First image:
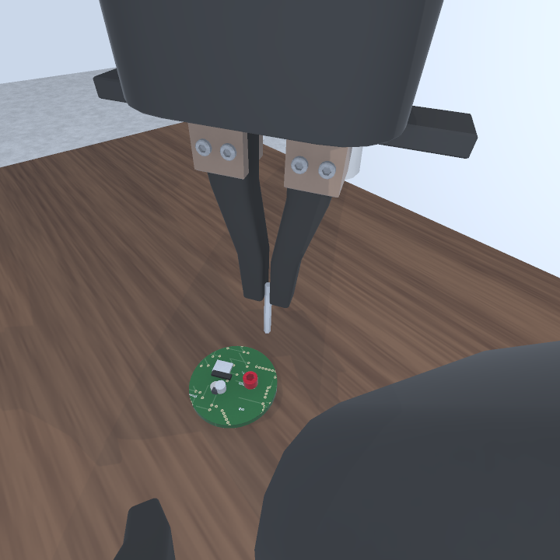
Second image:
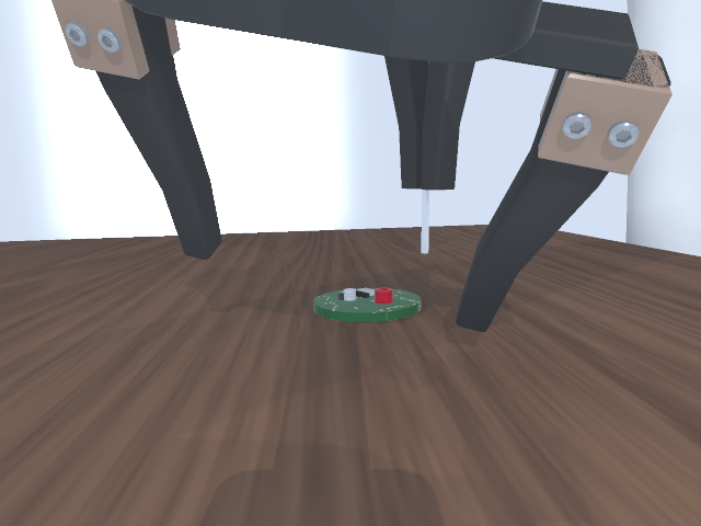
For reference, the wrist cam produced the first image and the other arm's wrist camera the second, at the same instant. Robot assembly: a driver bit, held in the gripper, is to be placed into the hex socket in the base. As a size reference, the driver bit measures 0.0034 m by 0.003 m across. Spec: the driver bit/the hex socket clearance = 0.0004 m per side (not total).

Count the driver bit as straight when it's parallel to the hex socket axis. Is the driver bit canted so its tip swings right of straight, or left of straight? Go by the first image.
Left
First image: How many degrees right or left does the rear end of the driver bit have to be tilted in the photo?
2° left.
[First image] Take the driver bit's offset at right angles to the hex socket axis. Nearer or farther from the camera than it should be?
farther
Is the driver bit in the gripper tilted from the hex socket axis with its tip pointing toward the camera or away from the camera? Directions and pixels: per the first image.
away
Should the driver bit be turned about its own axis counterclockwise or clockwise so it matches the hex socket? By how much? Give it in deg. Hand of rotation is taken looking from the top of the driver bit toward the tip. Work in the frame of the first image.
Unclear from this view: probably between 18 degrees clockwise and 20 degrees counterclockwise. I'd look again from closer, or from another side.
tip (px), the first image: (267, 331)
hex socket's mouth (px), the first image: (250, 377)
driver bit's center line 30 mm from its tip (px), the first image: (268, 290)
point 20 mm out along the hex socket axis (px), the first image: (247, 353)
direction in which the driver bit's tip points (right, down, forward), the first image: [-0.05, 0.71, 0.71]
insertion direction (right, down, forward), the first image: [-0.01, 0.73, 0.68]
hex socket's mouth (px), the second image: (383, 289)
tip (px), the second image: (424, 253)
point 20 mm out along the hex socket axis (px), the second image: (382, 239)
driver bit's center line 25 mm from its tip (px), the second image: (425, 192)
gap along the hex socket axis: 12.7 mm
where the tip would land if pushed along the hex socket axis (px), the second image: (425, 283)
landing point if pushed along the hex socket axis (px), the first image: (267, 346)
